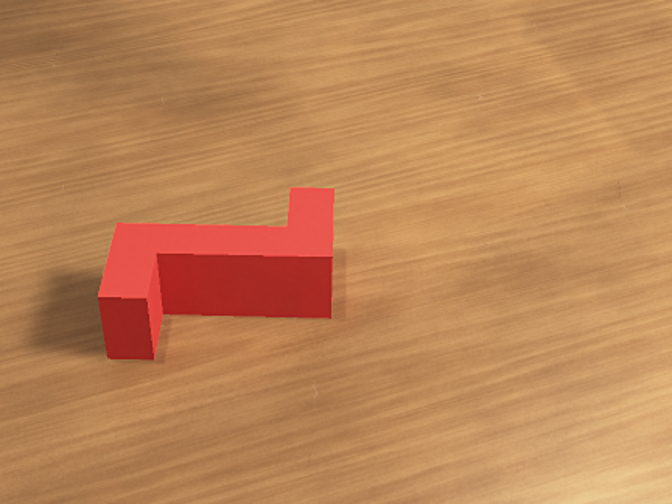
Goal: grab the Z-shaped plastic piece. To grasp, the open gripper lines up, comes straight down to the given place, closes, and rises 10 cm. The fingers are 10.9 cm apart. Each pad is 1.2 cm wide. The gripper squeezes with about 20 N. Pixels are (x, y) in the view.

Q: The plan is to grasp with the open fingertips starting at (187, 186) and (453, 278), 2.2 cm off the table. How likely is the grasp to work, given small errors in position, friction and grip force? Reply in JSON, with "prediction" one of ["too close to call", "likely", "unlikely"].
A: {"prediction": "likely"}
